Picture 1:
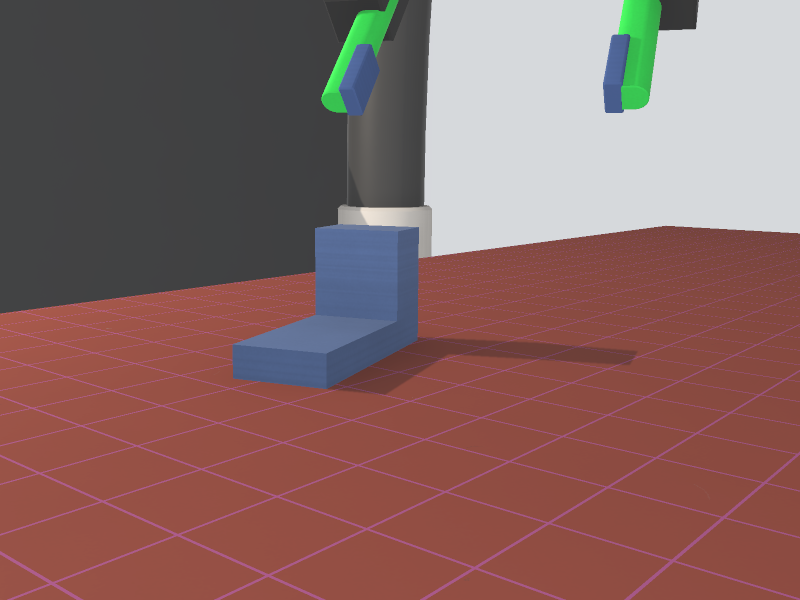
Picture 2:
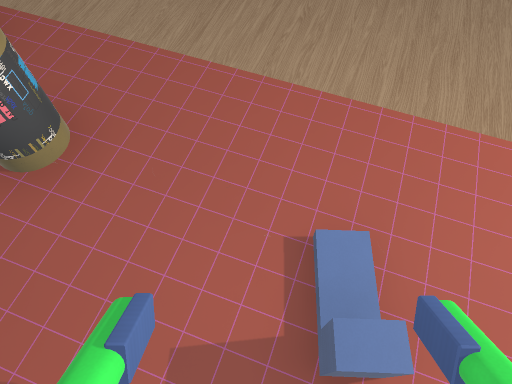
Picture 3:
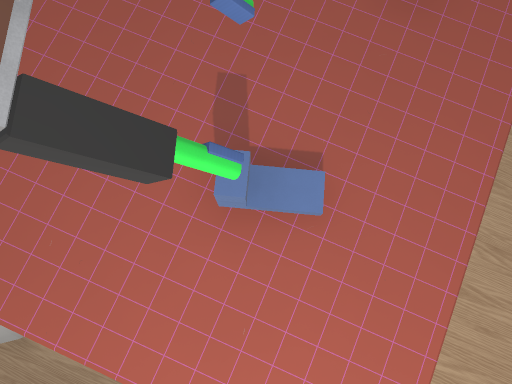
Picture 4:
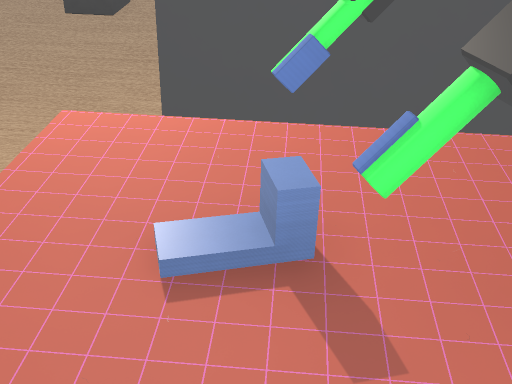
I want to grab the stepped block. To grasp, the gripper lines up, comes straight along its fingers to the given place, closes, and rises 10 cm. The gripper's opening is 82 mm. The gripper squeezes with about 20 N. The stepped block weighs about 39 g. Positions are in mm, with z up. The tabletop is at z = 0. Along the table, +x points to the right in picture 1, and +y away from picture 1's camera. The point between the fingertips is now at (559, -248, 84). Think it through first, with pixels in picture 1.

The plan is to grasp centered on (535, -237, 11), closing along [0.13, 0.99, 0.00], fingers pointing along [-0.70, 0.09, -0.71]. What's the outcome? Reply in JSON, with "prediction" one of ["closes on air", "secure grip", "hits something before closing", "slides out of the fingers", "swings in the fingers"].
Open fingertips: (380, 337) and (410, 296)
Their height above the table: 11 mm
Way in: clear.
The fingers overlap it by 13 mm from their tips.
Width at the pads: 21 mm
Once gripped, the pads press on it about 5° from head-on.
Weight: about 39 g
Center of mass: (349, 309)
The pads can hold that.
Answer: {"prediction": "secure grip"}
